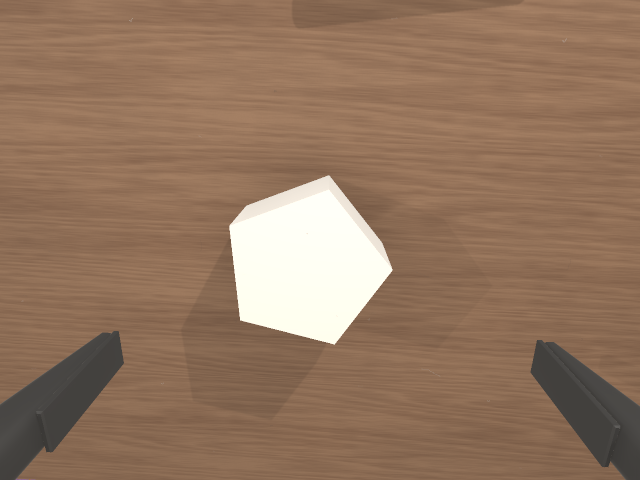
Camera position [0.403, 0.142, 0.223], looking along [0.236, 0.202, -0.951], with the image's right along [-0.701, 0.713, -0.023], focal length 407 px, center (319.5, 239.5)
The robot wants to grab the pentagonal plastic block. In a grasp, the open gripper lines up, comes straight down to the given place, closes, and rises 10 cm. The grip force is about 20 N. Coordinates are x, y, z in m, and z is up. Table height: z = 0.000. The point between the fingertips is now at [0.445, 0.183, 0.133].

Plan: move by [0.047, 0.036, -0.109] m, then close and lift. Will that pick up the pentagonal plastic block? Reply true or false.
false

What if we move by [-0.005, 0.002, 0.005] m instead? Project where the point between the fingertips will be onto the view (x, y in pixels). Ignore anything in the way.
[345, 358]

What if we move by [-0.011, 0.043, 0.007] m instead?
[478, 447]

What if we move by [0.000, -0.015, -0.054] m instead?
[297, 243]

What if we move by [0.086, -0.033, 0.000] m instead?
[33, 462]

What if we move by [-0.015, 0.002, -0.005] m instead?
[374, 310]

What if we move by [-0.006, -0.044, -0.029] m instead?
[235, 191]

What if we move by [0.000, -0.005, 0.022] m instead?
[306, 400]
